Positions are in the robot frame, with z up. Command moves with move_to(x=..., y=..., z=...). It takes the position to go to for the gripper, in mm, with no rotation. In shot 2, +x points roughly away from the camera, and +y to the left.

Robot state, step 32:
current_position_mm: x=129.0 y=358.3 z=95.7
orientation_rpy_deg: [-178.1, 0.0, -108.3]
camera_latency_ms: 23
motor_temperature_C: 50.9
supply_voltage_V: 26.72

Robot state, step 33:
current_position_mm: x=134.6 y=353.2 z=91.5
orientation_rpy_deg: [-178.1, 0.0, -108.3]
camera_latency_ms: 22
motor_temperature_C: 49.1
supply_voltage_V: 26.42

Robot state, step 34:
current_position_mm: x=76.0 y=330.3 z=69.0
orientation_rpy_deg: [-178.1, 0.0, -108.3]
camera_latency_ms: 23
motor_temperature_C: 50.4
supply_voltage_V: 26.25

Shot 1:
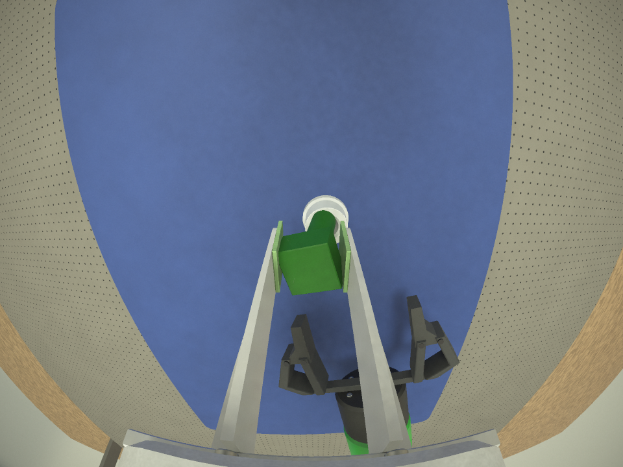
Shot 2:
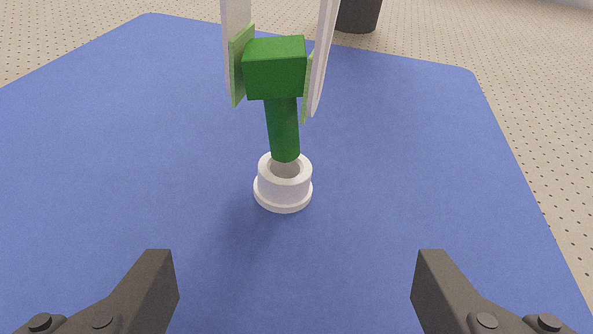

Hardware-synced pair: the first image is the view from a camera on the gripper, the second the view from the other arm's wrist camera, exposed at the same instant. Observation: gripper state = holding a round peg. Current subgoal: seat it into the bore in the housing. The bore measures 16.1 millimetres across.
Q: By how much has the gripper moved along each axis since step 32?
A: x=-53.0 y=-28.0 z=-26.7

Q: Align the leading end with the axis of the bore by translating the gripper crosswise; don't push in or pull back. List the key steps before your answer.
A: Now at x=76.0 y=330.3 z=69.0
Move by x=-6.4 y=0.2 z=0.0
x: 76.0 - 6.4 = 69.6
y: 330.3 + 0.2 = 330.5
z: 69.0 + 0.0 = 69.0
Answer: move_to(x=69.6, y=330.5, z=69.0)

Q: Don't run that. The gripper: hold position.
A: move_to(x=76.0, y=330.3, z=69.0)
